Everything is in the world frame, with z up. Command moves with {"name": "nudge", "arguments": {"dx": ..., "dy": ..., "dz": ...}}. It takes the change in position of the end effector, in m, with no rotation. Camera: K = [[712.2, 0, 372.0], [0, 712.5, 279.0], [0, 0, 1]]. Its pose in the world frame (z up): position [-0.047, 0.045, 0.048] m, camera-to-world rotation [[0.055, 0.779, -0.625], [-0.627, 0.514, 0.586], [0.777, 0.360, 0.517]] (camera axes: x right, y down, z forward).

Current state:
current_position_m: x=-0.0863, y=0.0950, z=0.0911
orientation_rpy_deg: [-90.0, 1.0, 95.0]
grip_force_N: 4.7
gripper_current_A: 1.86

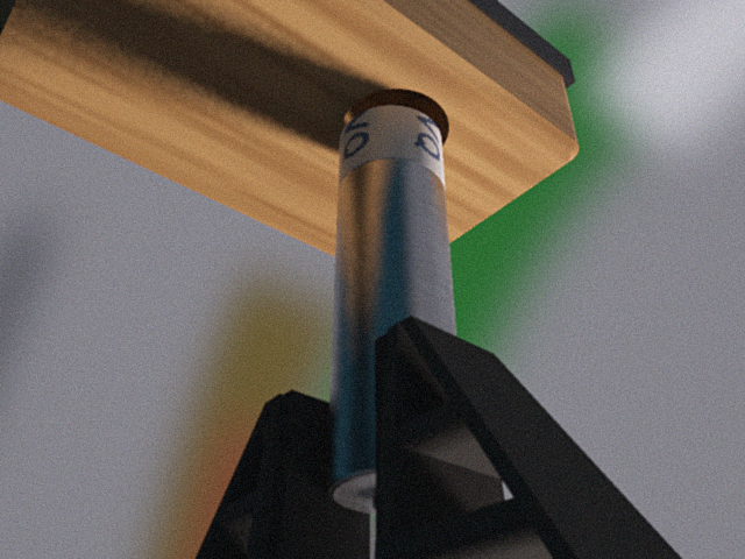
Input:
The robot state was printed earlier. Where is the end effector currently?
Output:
x=-0.0863, y=0.0950, z=0.0911

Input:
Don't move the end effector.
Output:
{"name": "nudge", "arguments": {"dx": 0.0000, "dy": 0.0000, "dz": 0.0000}}
